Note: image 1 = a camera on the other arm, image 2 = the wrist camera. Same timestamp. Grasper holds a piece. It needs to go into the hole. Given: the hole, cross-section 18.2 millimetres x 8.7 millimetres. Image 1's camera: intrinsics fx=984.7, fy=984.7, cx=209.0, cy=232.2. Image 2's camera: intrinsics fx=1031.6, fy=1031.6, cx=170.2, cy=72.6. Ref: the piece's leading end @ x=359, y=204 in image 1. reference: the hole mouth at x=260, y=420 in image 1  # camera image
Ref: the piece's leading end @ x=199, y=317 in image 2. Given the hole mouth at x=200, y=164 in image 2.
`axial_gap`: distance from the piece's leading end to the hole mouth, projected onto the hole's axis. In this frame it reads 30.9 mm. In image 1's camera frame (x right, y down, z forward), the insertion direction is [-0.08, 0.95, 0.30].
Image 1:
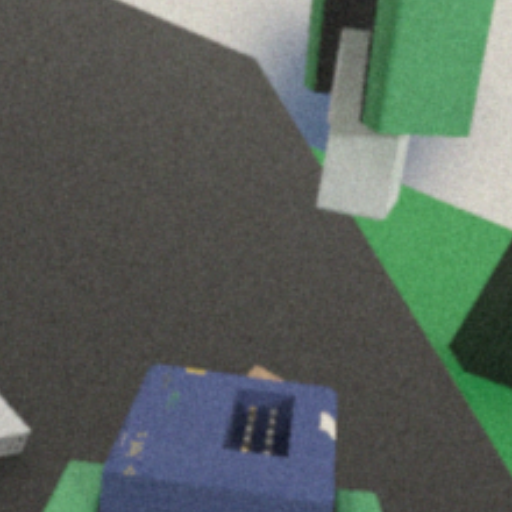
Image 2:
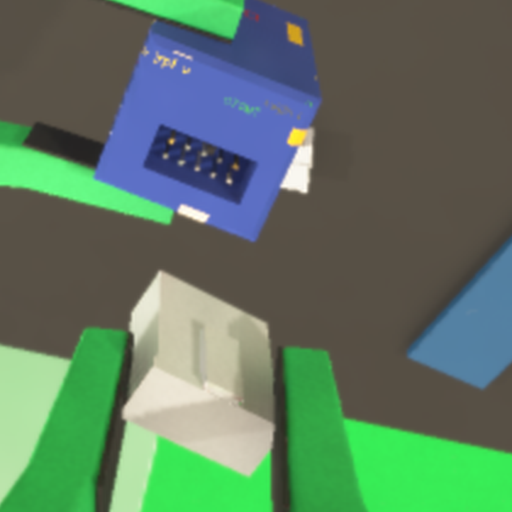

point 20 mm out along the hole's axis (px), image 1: x=275, y=285
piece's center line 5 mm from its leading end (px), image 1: x=365, y=167
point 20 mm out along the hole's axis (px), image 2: x=193, y=215
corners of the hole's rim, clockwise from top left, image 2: x=160, y=123, x=258, y=162, x=239, y=205, x=142, y=167
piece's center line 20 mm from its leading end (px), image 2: x=201, y=410
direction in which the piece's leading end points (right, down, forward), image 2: [0.01, -0.38, 0.92]
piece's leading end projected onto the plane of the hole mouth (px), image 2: x=208, y=223
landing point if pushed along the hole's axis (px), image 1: x=331, y=411
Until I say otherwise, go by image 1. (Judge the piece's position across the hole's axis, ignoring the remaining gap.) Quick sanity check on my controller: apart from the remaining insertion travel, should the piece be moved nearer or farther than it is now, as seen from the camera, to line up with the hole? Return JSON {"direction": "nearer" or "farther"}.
{"direction": "nearer"}
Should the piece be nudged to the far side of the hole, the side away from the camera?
No
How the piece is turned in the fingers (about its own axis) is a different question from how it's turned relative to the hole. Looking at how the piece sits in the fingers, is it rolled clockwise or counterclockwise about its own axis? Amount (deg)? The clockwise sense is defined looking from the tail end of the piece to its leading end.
clockwise, 26.8 degrees
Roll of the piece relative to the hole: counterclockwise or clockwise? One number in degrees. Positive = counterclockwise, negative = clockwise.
-8.9
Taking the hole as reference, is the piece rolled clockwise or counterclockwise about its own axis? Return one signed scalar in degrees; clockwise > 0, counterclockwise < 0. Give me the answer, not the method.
8.9
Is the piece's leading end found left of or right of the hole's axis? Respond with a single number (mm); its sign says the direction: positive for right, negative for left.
9.7
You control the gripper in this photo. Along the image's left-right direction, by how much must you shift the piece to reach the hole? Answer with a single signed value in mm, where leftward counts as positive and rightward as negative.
+9.7 mm
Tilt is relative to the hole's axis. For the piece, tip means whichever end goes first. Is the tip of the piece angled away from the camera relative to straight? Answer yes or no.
no
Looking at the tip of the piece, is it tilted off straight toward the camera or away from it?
Toward
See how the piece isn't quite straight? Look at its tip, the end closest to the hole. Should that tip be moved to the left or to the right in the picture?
Right
